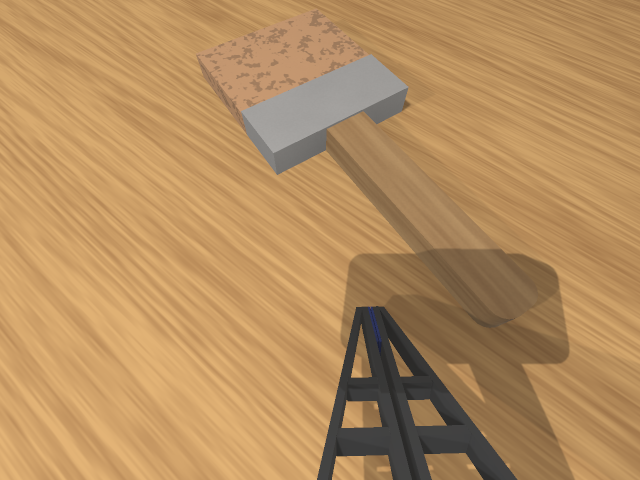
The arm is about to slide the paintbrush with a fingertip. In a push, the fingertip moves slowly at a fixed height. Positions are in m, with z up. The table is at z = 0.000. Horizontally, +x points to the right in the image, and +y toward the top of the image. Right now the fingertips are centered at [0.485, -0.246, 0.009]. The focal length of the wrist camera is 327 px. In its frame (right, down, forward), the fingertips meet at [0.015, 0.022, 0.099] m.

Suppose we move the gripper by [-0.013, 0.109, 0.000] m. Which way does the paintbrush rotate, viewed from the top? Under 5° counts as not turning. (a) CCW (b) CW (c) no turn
c
